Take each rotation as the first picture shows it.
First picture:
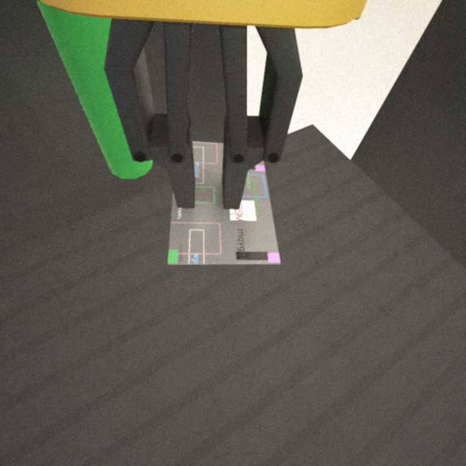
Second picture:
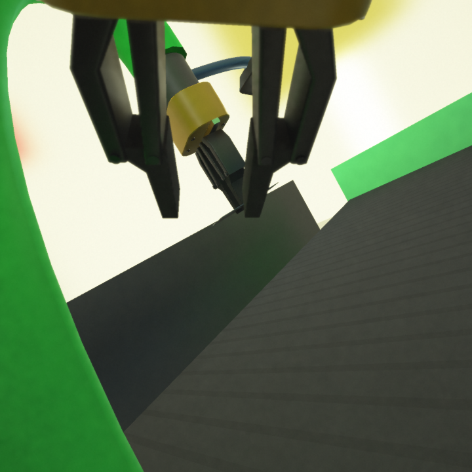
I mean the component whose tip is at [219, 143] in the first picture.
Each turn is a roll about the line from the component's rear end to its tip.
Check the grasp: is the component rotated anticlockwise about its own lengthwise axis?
No
